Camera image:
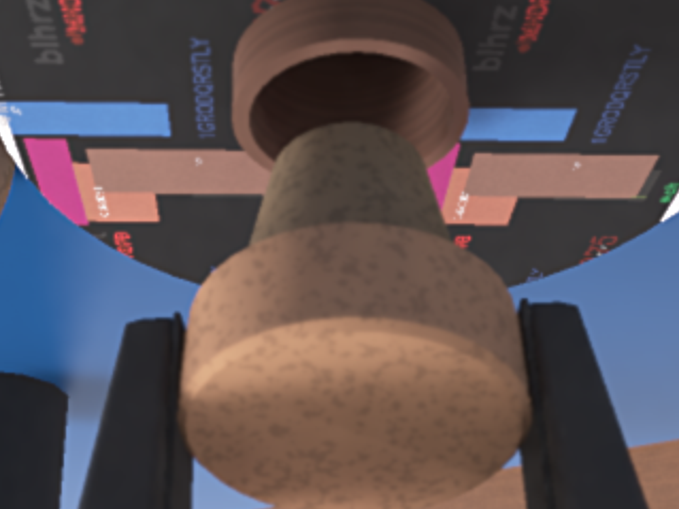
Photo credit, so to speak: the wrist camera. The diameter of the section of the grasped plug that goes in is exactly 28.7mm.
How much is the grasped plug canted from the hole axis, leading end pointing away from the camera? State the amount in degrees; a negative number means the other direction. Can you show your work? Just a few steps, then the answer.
If it were straight, the grasped plug would be seen about 55° from end-on
It's seen about 43° from end-on
Its tail end leans 55 - 43 = 12° nearer to the camera, so its leading end points further from the camera
Final answer: 12
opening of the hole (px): (350, 121)
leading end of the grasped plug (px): (349, 183)
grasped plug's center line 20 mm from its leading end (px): (351, 292)
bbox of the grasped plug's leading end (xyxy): [271, 122, 427, 237]
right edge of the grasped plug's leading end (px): (427, 180)
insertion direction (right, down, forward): [-0.02, -0.88, 0.47]
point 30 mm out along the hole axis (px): (358, 304)
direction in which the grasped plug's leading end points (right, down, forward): [0.01, -0.77, 0.63]
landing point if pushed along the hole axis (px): (346, 118)
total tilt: 12°
